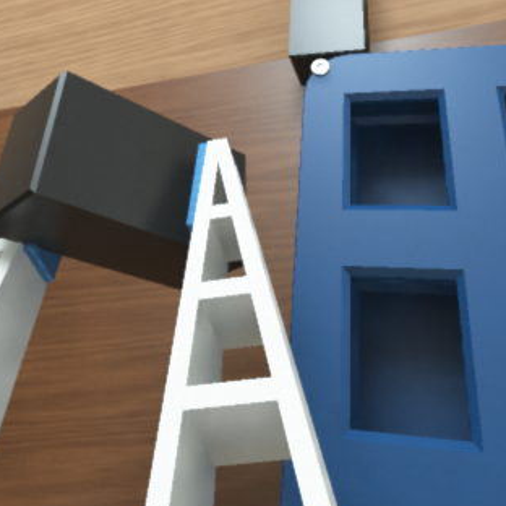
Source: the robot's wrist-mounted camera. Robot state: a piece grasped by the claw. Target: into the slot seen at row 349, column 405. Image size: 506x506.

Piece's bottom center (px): (218, 222)
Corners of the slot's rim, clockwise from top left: (349, 274), (456, 277), (472, 441), (348, 428)
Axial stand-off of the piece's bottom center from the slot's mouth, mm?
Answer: Hard to tell when looking along the axis: roughly 10 to 28 mm. A look from the side would help.
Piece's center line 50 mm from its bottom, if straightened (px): (143, 142)
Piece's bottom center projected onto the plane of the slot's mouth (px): (232, 236)
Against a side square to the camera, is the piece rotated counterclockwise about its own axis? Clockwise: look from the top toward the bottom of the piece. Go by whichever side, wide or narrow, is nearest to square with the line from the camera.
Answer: Yes
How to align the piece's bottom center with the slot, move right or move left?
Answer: Right
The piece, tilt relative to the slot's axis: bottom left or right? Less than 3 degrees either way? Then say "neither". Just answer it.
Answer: Right
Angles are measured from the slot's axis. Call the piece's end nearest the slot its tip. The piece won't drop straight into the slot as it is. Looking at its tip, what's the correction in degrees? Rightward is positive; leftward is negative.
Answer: -31.0°
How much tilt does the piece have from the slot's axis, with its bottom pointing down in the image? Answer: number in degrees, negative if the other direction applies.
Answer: 2.8
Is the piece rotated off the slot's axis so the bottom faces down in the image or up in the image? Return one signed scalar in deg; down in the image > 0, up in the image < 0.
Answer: 2.8
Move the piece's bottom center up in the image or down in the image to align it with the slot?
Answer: Down
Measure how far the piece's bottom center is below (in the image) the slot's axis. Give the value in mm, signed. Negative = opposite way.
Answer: -30.0
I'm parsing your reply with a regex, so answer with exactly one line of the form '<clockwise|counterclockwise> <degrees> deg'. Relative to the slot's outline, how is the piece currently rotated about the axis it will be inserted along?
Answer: counterclockwise 9.6 deg
